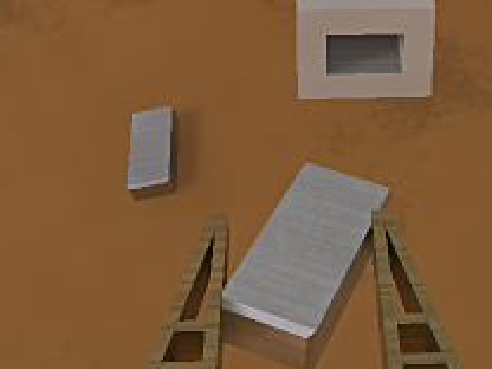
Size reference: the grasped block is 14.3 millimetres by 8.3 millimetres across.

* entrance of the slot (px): (365, 54)
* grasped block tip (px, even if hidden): (347, 191)
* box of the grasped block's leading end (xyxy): [310, 164, 385, 218]
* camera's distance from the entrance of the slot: 21.2 cm
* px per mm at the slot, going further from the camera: 4.3
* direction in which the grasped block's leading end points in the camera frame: [0.35, -0.41, 0.84]
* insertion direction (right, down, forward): [-0.05, -0.45, 0.89]
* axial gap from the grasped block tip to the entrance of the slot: 0.0398 m
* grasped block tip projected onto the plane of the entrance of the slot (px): (337, 54)
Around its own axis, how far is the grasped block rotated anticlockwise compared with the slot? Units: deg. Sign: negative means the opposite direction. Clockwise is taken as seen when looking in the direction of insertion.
-4
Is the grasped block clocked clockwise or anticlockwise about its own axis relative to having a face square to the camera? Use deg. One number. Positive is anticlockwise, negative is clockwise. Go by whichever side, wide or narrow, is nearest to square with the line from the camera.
+18
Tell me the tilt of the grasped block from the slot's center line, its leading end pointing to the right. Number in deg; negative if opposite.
+23
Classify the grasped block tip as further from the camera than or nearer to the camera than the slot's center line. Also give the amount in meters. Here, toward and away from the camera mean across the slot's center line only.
0.0006 m nearer
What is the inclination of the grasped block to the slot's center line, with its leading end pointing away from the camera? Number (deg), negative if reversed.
+3
